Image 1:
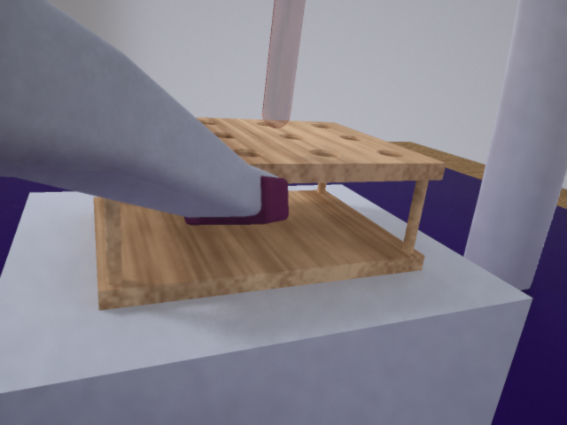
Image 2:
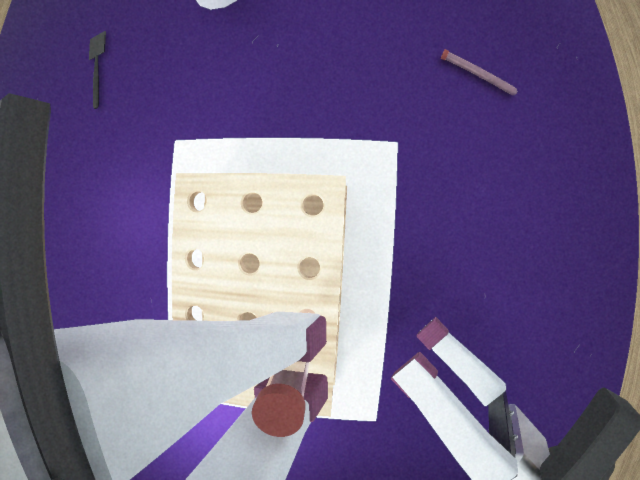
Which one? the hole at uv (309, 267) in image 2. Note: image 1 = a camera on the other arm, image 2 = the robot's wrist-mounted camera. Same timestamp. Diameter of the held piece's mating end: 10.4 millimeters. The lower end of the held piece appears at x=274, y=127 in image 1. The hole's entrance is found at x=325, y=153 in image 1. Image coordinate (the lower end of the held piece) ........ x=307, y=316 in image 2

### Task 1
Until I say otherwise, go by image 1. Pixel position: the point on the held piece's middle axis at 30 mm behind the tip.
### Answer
x=284, y=41
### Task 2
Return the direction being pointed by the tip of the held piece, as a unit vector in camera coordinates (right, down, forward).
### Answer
[-0.13, 0.91, 0.38]
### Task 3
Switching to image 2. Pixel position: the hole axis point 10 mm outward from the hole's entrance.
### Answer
x=306, y=270
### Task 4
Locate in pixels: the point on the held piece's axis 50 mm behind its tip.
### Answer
x=297, y=351
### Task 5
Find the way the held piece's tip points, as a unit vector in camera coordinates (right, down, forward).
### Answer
[0.04, -0.03, 1.00]
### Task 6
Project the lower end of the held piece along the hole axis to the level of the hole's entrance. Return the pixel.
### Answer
x=309, y=311
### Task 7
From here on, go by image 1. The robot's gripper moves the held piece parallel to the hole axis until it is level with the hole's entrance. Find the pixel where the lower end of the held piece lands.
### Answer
x=272, y=153
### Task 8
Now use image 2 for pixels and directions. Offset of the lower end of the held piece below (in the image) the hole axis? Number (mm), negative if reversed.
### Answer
23.4
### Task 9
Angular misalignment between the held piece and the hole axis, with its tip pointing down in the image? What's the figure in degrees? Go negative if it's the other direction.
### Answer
0
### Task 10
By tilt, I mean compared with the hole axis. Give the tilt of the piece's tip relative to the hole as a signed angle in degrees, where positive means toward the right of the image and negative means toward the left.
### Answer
-3°
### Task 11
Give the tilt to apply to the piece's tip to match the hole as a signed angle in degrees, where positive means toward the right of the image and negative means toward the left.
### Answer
+3°
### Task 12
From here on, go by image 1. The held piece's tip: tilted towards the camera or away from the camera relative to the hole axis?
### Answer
away
